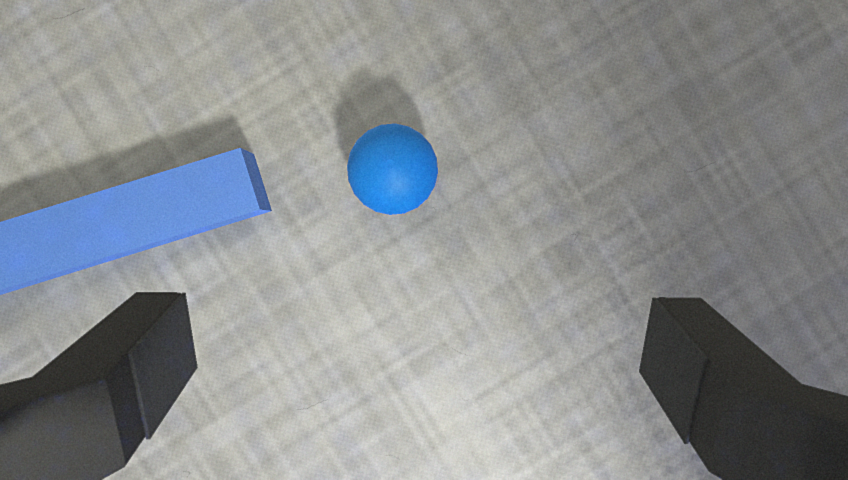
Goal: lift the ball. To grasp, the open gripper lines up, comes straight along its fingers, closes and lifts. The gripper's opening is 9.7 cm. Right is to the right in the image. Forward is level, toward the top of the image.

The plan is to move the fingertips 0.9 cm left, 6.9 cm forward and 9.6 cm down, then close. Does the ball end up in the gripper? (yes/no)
no
